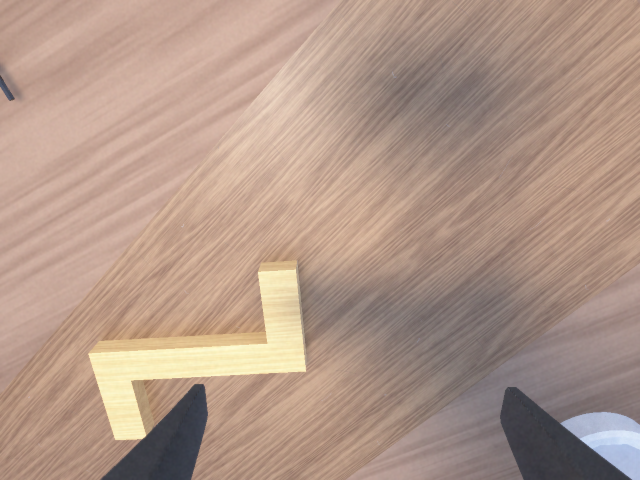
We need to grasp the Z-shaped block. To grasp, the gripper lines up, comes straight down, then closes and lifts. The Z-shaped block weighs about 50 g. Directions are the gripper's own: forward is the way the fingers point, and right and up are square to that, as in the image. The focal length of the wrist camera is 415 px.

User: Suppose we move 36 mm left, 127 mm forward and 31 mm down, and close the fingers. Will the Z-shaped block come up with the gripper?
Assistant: No.

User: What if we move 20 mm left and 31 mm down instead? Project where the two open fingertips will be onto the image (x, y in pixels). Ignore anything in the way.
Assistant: [154, 476] and [427, 479]

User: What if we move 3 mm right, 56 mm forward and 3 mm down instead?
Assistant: [248, 314] and [455, 316]

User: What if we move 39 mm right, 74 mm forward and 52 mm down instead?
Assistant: [329, 381] and [505, 382]

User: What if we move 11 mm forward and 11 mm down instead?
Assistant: [218, 403] and [484, 406]

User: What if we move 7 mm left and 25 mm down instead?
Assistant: [192, 462] and [468, 465]

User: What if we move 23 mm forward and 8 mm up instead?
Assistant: [222, 334] and [479, 336]

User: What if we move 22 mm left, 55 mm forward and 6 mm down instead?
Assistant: [191, 320] and [399, 322]
